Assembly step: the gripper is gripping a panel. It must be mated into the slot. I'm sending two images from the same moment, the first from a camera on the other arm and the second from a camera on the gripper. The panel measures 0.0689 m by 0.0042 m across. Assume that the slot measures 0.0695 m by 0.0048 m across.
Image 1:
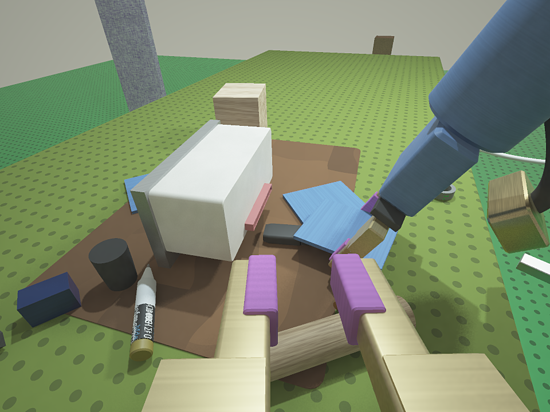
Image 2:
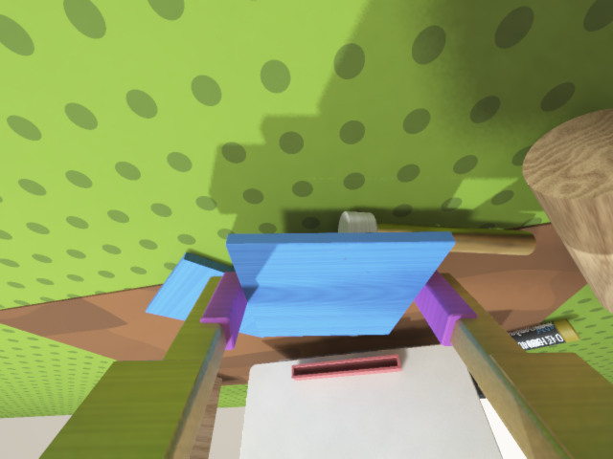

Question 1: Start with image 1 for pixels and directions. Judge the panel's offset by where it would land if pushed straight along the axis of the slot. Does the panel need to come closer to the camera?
Yes.
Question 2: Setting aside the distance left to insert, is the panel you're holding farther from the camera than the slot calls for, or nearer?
Farther
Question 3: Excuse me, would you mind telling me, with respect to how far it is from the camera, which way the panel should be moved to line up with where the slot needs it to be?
Nearer the camera
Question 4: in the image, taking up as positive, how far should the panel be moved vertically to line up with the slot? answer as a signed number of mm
+6.0 mm
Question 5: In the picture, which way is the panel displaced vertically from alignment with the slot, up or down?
Down
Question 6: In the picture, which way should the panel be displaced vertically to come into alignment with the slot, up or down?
Up
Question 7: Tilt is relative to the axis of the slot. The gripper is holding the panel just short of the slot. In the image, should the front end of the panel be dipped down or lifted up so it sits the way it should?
down
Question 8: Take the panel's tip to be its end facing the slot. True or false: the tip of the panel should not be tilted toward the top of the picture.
True
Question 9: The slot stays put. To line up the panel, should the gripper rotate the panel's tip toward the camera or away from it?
Rotate the tip 15° toward the camera.
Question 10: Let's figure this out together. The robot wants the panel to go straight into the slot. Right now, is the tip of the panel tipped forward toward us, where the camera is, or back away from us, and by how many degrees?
Back away from us, 15 degrees.
